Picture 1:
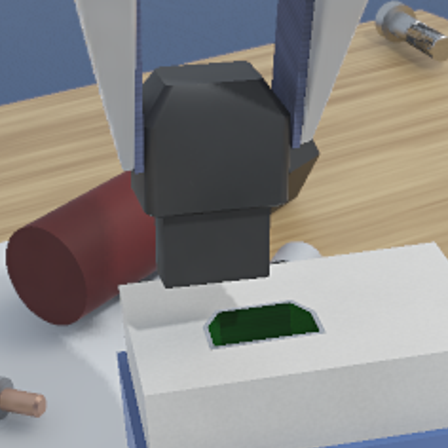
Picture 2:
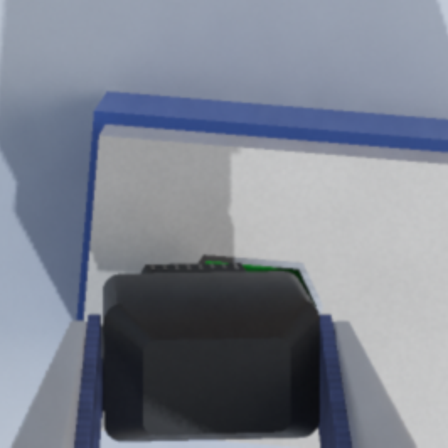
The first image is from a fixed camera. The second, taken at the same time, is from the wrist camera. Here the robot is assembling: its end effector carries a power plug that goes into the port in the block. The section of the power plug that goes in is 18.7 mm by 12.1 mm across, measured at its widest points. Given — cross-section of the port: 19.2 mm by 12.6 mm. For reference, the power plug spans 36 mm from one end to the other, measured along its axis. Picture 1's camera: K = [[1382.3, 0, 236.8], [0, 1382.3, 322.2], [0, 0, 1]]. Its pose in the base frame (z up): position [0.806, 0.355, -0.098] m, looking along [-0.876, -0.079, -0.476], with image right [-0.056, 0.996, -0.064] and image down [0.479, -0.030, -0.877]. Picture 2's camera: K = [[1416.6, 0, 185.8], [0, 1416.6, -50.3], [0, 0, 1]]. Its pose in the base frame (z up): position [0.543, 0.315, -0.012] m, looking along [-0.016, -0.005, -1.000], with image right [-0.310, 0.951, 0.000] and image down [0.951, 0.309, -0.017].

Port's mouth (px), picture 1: (260, 323)
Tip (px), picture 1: (209, 269)
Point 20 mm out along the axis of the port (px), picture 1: (254, 222)
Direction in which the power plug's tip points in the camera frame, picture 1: [0.00, 0.88, 0.47]
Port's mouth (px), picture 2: (249, 308)
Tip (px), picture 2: (193, 307)
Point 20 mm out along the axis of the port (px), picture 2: (256, 344)
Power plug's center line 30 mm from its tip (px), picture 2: (212, 370)
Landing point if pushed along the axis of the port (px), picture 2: (192, 289)
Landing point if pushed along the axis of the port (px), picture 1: (213, 324)
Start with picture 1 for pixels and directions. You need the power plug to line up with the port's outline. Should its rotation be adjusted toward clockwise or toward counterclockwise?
It should be adjusted toward clockwise.
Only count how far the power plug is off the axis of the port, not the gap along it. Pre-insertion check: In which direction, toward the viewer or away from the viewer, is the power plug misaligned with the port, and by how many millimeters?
Away from the viewer, 1 mm
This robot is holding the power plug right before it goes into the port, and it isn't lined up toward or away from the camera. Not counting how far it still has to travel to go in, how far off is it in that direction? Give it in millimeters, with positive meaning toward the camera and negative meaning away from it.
-1 mm
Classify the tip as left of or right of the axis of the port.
Left
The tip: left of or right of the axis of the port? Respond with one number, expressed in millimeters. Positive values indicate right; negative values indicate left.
-9
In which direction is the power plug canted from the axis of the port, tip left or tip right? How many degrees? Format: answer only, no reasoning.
Left, 4 deg
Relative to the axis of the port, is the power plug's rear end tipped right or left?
Right
